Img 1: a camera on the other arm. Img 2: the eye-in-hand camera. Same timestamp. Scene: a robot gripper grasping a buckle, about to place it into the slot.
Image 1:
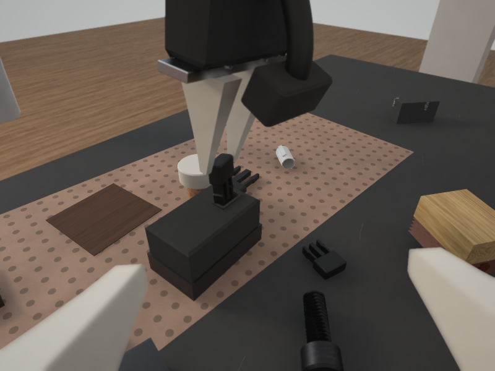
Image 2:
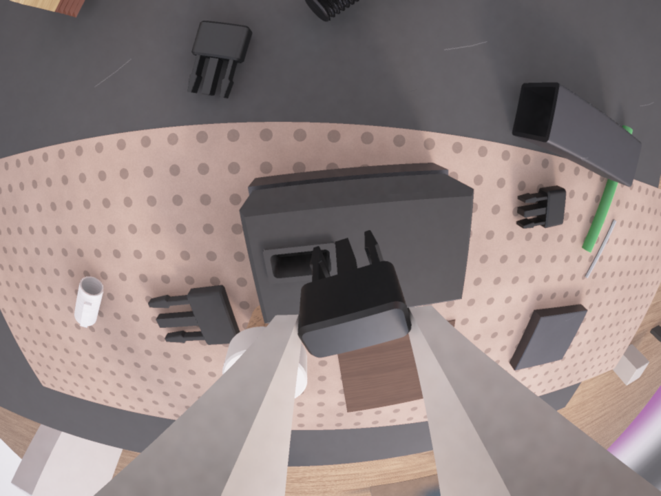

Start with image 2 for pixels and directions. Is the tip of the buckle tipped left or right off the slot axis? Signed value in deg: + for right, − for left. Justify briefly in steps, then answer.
Tip at (345, 249)
30 mm back along its center line: (354, 325)
If it were straight, that would be at (362, 312)
The difference has a component of 7.5 px left
At about 4.81 px/mm, that's 7.5 / 4.81 = 1.6 mm
Its rear end leans asin(1.6 / 30) = 3° that way, so its tip points right
=> 3
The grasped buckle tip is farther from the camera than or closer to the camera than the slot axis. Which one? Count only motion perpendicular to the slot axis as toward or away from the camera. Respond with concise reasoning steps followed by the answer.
Image 2: tip at (345, 249), slot at (301, 264)
Image 1: tip at (224, 198), slot at (227, 198)
Let g be the gap along the axis, d the offset away from image 2's camera, and s the offset to the right in image 2
s ≈ 14.3 mm
In image 2 it looks -4.6 mm out along the axis: 0.47 g + 0.87 d - 0.13 s = -4.6
In image 1 it looks -0.2 mm out along the axis: 0.79 g + 0.41 d - 0.44 s = -0.2
Solving: g = 13.0 mm, d = -10.2 mm
=> Closer
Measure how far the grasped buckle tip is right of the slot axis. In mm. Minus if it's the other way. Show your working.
Tip at (345, 249), slot at (301, 264)
Gap along the axis ≈ 13.1 mm
Pushed straight in, it lands at (341, 232)
Its miss has a component of 42.9 px right
Scale that way ≈ 3.0 px/mm
Offset = 42.9 / 3.0 = 14.3 mm
=> 14.3
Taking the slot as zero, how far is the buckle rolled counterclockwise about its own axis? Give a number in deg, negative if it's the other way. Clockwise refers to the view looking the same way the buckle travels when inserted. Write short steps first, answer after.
Across its tip, its midline runs from (317, 258) to (374, 241)
Matched to the slot, that would run from (315, 252) to (375, 247)
So it's rolled about 15° counterclockwise
=> 15
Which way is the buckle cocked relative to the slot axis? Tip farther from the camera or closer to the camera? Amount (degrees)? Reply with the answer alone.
Closer, 7°
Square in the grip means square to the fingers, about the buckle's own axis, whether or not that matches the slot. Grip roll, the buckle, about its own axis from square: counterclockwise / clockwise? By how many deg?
Counterclockwise, 14°
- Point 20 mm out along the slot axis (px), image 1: (226, 178)
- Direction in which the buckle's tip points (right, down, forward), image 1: [0.05, 0.88, 0.48]
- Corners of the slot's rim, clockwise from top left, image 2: (269, 255), (329, 248), (332, 272), (273, 278)
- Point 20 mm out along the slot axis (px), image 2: (299, 297)
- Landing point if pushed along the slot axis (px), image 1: (224, 211)
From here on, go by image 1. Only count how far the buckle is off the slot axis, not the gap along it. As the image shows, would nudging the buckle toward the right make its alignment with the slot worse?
No
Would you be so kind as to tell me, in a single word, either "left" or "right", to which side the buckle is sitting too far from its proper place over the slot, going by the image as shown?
left
